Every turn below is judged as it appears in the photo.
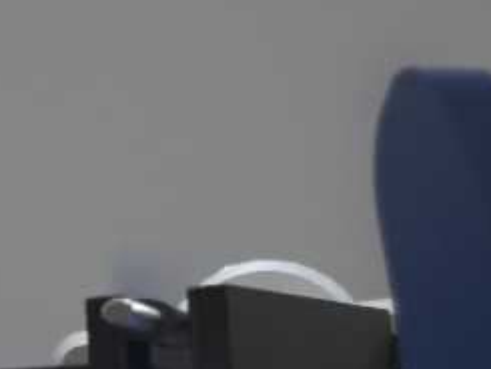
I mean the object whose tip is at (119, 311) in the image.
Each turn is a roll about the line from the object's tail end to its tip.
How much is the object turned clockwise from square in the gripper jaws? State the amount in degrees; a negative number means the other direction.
6.0
